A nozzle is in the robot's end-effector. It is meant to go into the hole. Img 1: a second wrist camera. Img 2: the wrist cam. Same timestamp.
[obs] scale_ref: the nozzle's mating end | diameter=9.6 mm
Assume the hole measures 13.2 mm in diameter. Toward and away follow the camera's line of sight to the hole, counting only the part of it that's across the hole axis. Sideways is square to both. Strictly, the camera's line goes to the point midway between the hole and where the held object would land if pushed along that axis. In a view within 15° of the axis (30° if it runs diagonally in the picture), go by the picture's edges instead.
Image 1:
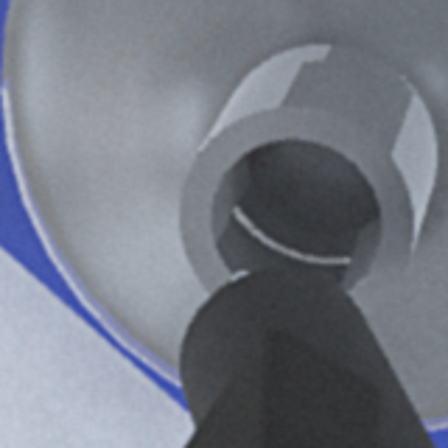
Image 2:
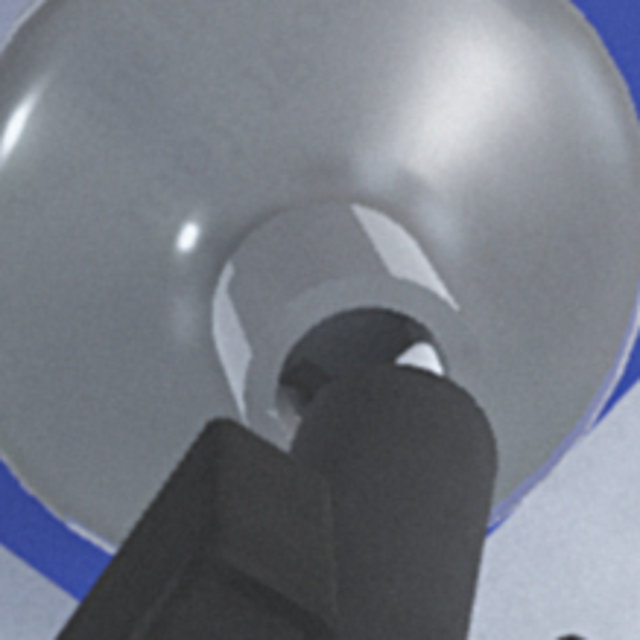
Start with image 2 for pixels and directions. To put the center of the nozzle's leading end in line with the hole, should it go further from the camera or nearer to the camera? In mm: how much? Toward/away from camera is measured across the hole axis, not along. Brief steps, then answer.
Image 2: tip at [421, 356], hole at [364, 391]
Image 1: tip at [243, 283], hole at [296, 223]
Let g be the gap along the axis, d the offset away from image 2's camera, and s the offset to the right in image 2
s ≈ 4.9 mm
In image 2 it looks -0.4 mm out along the axis: 0.39 g + 0.92 d - 0.03 s = -0.4
In image 1 it looks 5.7 mm out along the axis: 0.35 g - 0.59 d + 0.73 s = 5.7
Solving: g = 3.3 mm, d = -1.7 mm
Final answer: further, 1.7 mm

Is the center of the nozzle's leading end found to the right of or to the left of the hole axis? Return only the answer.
right

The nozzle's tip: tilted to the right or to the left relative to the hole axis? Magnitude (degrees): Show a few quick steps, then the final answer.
Tip at [421, 356]
30 mm back along its center line: [374, 537]
If it were straight, that would be at [516, 520]
The difference has a component of 132.8 px to the left
At about 16.17 px/mm, that's 132.8 / 16.17 = 8.2 mm
Its rear end leans asin(8.2 / 30) = 16° that way, so its tip points to the right
Final answer: right, 16°
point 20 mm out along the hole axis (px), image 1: [254, 317]
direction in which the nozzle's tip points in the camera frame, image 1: [-0.15, -0.44, 0.89]
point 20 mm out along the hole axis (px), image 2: [416, 496]
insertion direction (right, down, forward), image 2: [-0.14, -0.47, 0.87]
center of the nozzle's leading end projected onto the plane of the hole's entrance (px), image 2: [413, 341]
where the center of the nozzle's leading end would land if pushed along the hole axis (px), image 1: [250, 268]
